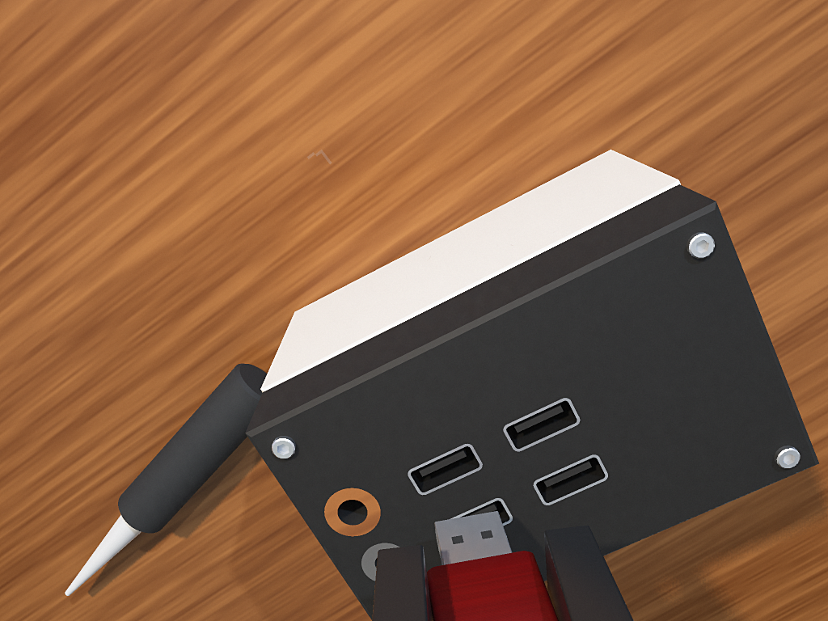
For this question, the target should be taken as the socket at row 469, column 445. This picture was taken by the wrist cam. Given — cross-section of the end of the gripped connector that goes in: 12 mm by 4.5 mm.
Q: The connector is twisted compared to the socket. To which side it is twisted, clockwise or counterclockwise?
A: Clockwise

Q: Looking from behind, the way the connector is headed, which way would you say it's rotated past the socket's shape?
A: Clockwise.

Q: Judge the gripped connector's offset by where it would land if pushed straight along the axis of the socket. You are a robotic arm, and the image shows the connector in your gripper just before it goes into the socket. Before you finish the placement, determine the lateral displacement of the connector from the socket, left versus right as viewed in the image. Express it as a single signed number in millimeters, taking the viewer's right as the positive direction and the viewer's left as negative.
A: +3.0 mm

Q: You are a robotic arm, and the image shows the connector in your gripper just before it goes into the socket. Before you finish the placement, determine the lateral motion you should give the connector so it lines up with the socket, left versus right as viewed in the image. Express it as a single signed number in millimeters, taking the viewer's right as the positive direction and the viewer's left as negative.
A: -3.0 mm

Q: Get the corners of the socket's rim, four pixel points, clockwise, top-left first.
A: (409,472), (468,445), (480,466), (422,493)

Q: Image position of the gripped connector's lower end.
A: (467,524)

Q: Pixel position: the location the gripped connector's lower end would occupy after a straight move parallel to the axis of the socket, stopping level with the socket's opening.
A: (463,500)

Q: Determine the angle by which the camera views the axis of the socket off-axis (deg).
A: 31

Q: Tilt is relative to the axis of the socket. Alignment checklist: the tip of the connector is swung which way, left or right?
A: left

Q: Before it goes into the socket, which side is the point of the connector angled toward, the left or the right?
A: It's angled toward the left.

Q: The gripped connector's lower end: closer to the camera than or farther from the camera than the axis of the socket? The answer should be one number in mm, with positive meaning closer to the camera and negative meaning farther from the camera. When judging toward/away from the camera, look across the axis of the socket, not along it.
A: -7.2

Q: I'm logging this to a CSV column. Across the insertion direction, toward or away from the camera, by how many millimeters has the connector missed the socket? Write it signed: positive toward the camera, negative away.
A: -7.2

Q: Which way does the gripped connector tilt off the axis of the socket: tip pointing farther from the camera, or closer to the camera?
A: Closer

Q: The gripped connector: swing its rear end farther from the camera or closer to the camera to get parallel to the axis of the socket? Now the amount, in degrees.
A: 7 deg closer

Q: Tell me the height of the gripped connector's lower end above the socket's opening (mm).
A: 8.1
